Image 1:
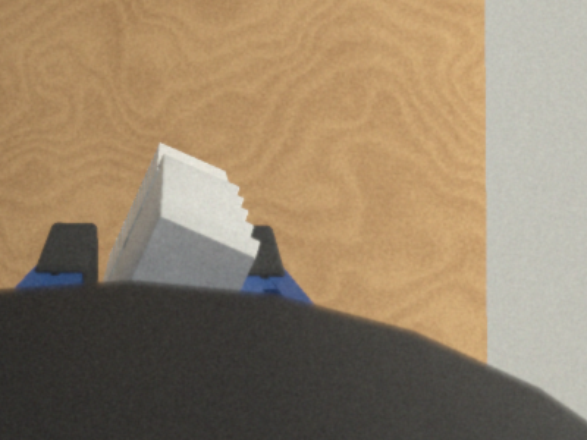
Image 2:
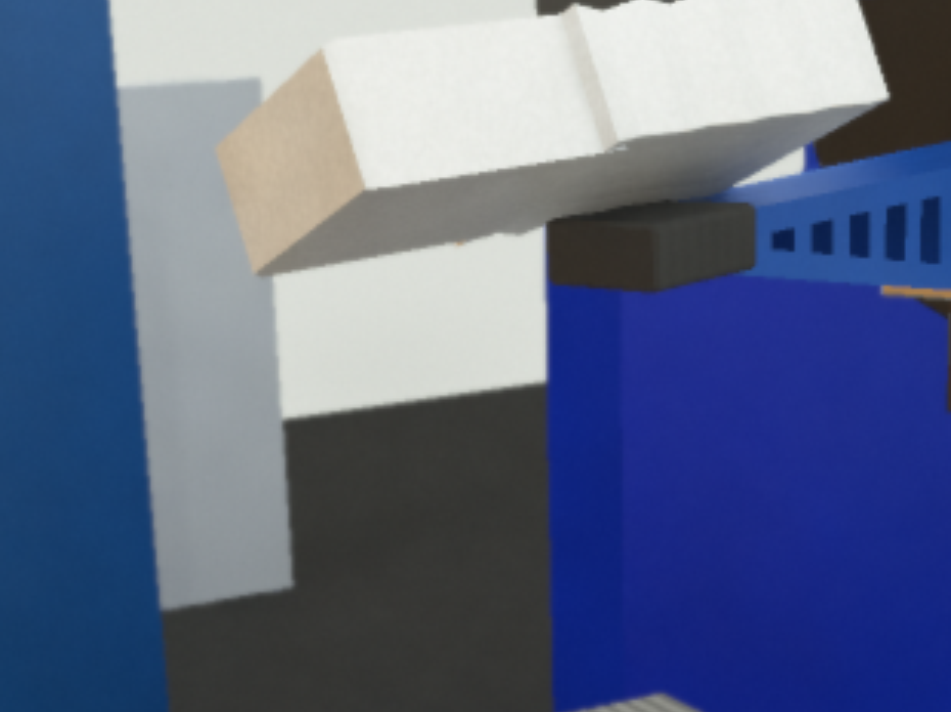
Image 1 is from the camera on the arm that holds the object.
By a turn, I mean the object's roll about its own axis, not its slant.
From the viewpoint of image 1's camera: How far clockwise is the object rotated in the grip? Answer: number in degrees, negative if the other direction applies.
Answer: 23
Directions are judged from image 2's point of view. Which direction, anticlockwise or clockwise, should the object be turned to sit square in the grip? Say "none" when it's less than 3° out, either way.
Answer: clockwise
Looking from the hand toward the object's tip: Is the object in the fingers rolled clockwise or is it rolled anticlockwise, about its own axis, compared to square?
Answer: clockwise
